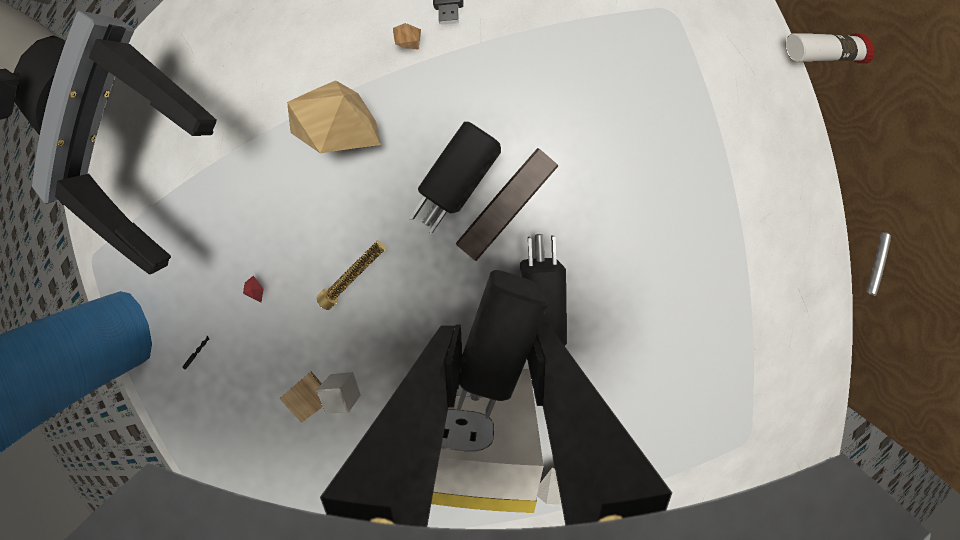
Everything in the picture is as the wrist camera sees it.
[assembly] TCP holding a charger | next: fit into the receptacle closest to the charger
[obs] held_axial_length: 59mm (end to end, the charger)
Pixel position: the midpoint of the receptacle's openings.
(460,428)

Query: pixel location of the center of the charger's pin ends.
(473,405)

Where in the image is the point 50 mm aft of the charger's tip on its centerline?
(511,304)

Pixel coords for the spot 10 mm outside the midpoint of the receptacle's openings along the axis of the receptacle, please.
(461,411)

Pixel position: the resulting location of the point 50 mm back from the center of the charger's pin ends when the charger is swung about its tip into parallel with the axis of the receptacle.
(482,298)

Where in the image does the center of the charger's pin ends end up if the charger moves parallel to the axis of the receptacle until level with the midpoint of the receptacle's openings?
(471,431)

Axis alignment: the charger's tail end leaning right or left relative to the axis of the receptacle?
Right

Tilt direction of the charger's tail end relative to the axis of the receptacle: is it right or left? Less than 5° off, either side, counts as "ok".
Right

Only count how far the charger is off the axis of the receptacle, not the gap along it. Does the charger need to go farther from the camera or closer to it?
Farther from the camera, by 1.3 mm.

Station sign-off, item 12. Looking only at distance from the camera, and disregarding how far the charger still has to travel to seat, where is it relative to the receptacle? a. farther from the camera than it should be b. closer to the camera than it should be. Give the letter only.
b

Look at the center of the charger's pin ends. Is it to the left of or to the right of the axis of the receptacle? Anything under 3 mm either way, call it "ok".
Right

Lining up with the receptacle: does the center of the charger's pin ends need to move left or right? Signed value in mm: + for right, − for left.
-5.1

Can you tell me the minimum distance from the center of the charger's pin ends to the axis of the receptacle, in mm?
5.2 mm
